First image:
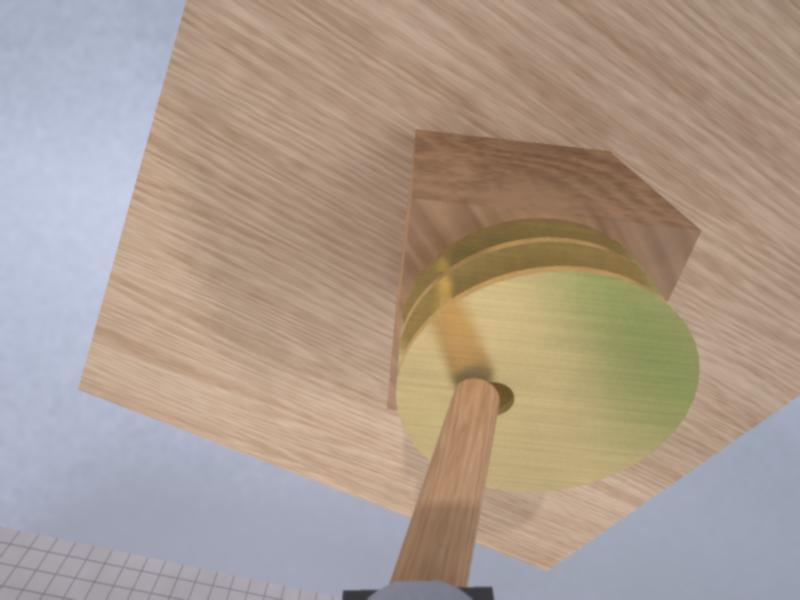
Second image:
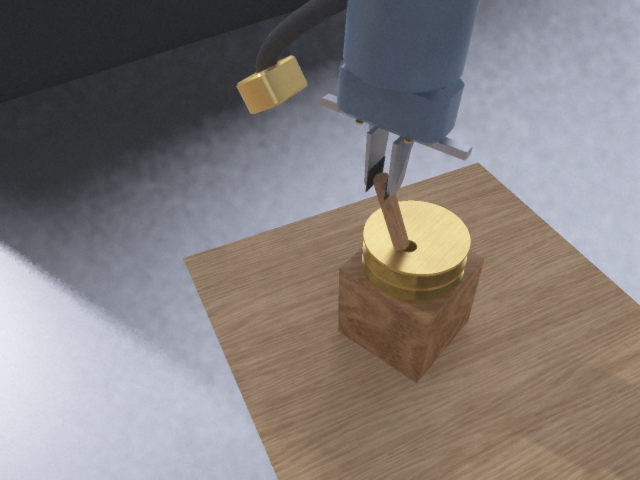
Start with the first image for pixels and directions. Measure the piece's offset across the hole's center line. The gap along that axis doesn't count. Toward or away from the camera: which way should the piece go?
Away from the camera
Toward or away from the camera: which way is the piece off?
Toward the camera
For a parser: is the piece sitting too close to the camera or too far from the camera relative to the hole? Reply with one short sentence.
It is too close to the camera.
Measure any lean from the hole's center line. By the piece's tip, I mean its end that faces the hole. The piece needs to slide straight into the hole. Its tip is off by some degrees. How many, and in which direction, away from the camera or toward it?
12.4 degrees, away from the camera.
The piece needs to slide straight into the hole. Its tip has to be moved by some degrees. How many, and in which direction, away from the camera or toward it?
12.4 degrees, toward the camera.
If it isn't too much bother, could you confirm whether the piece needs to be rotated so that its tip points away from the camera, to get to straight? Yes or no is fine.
No
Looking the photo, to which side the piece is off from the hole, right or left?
Left
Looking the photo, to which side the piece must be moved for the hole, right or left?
Right
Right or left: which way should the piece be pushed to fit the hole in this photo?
It should be pushed to the right.
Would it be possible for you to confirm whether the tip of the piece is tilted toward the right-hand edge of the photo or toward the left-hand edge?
It is tilted toward the right-hand edge.
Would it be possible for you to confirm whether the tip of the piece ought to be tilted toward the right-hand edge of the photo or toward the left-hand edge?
It ought to be tilted toward the left-hand edge.
